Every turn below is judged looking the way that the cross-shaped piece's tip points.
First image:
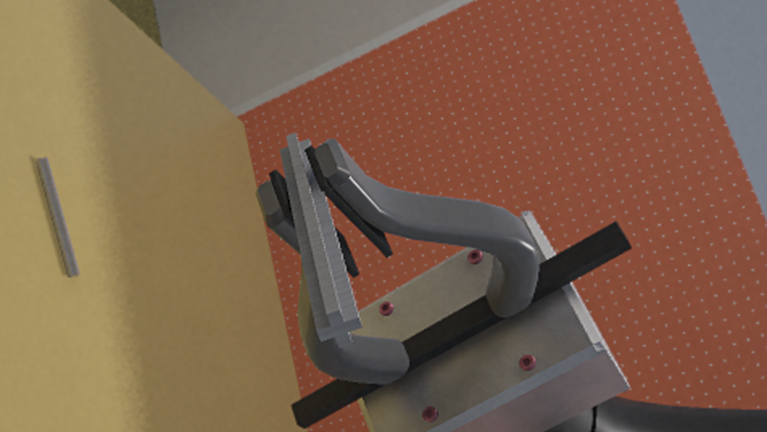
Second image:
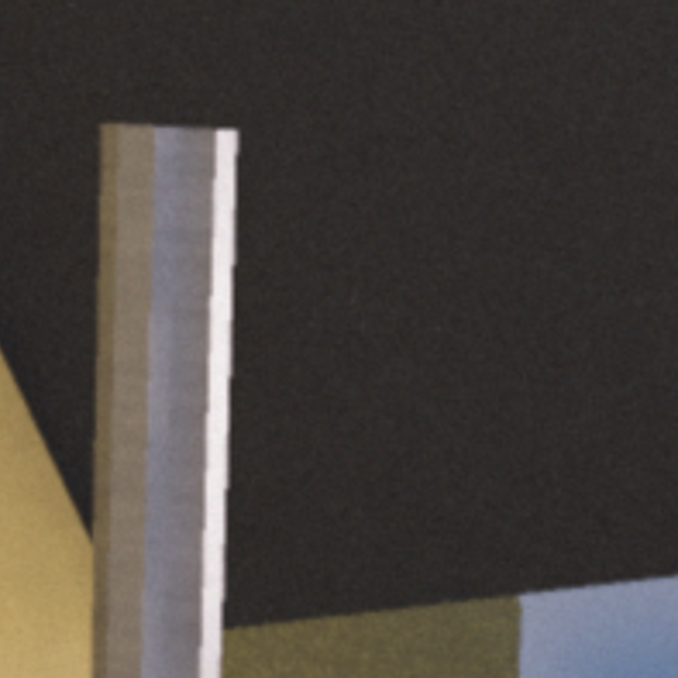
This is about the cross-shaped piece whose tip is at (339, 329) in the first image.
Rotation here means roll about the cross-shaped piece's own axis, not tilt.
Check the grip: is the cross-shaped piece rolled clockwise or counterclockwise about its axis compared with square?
Counterclockwise
